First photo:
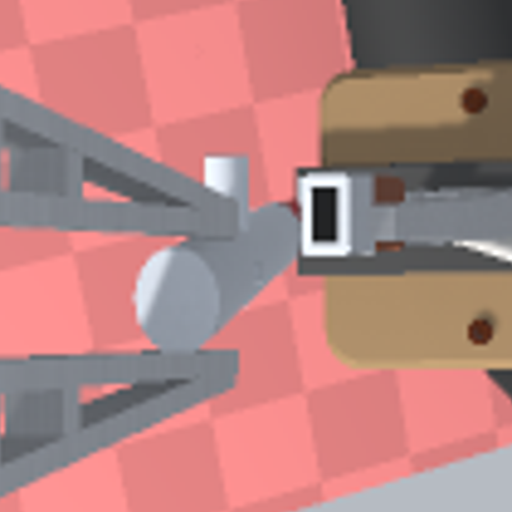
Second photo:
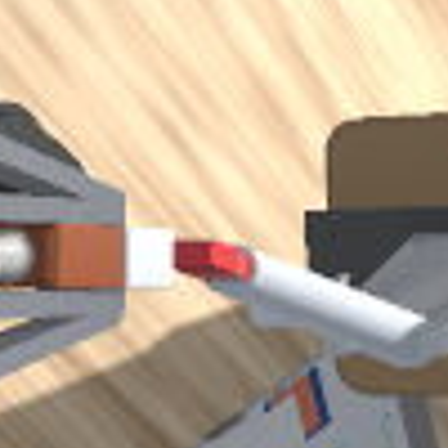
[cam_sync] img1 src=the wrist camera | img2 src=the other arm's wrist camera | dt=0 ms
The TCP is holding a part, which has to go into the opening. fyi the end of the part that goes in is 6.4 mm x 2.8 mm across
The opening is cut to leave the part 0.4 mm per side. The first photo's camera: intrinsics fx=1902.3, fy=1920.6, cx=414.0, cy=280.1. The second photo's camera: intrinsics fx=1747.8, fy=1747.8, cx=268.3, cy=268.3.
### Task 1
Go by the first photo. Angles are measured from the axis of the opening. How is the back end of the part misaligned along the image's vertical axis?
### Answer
Tilted down

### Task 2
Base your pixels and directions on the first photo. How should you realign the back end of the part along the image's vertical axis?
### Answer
Tilt it up

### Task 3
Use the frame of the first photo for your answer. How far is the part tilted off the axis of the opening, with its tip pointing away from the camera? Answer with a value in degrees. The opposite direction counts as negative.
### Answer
11

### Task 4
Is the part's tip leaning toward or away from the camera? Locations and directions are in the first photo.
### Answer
It's leaning away from the camera.

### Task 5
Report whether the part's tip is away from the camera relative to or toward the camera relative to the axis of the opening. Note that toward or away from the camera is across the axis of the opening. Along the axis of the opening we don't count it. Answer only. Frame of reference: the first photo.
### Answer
away

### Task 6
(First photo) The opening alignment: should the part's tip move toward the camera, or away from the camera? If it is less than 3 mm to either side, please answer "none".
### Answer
none
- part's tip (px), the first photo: (288,227)
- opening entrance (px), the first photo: (325,215)
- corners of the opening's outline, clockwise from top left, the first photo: (310,186), (337,185), (339,243), (312,244)
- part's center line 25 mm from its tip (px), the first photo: (249,253)
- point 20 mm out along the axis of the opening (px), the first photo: (265,217)
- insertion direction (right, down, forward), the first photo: [0.29, -0.04, 0.96]
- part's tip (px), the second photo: (187,252)
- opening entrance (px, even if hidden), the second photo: (131,259)
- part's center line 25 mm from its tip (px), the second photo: (293,294)
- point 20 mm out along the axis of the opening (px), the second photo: (213,261)
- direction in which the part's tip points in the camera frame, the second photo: [-0.48, -0.20, -0.85]
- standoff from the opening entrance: 10.5 mm
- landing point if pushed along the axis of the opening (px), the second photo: (142,250)
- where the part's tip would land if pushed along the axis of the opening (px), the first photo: (318,226)
